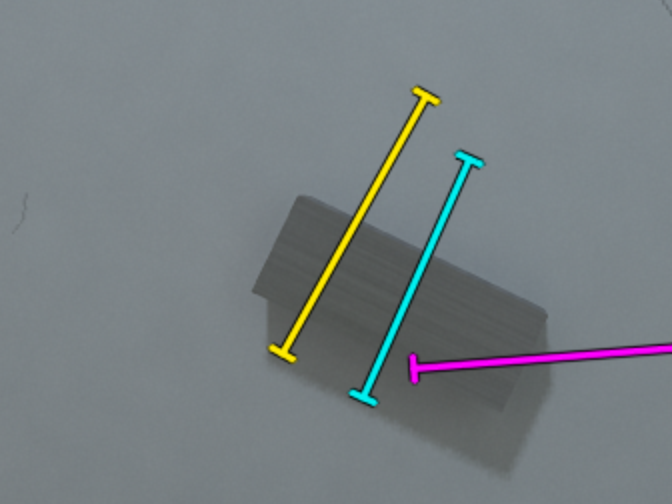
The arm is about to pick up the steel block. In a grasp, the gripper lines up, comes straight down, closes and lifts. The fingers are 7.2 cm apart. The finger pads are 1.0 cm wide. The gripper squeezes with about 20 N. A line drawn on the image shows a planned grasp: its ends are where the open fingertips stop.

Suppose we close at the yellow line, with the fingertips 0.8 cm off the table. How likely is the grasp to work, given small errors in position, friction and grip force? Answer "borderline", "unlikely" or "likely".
likely
